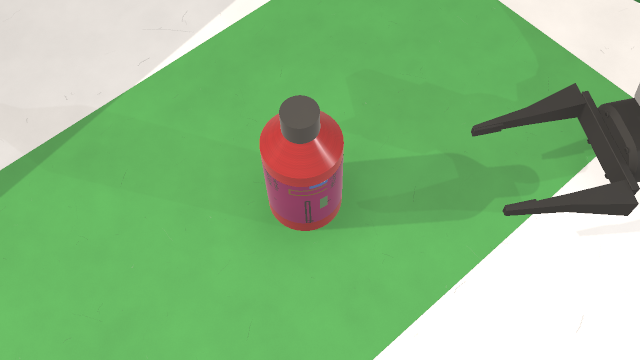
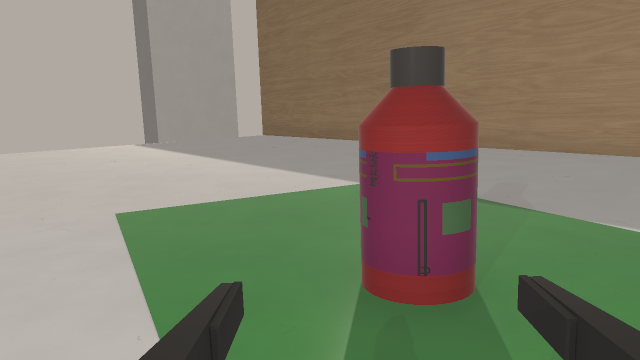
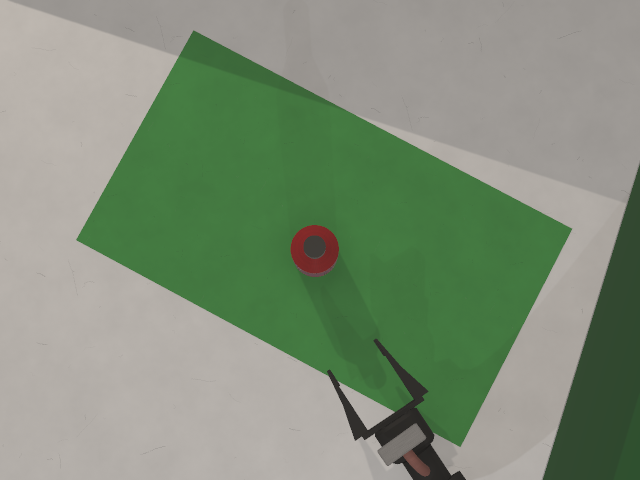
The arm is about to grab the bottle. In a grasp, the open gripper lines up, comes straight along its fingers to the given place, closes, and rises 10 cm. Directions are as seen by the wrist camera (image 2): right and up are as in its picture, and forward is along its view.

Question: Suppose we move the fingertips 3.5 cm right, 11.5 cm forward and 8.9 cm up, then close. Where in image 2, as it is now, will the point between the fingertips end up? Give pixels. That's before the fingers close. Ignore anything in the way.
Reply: (419, 58)

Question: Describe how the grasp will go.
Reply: It slips out as the fingers close.
